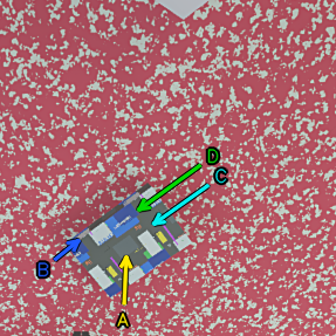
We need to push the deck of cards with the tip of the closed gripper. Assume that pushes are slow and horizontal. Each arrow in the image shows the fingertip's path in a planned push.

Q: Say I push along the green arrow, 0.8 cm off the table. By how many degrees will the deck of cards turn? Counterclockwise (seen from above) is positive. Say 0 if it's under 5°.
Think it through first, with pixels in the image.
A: The push goes from (199, 165) to (139, 209).
In the image, it goes mostly left.
The center of mass is at (128, 241).
The push's line passes above the center of mass.
Pushing left, above the center of mass, turns it counterclockwise.
Answer: 11
